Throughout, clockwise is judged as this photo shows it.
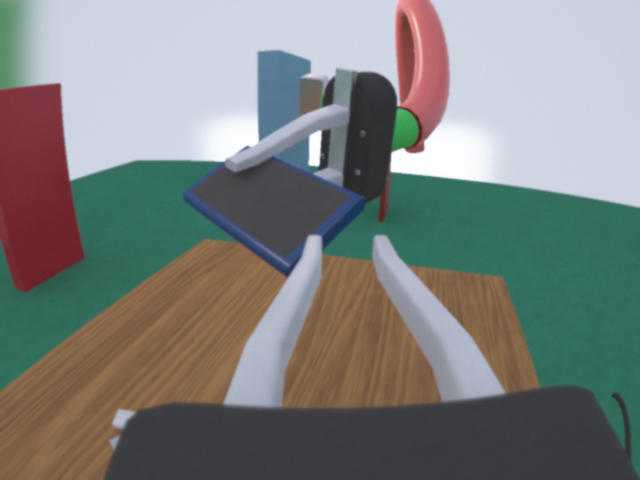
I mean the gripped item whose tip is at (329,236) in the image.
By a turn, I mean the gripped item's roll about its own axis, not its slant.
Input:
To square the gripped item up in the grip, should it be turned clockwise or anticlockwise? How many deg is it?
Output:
19° clockwise

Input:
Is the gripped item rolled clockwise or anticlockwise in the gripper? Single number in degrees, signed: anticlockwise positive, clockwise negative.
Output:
19
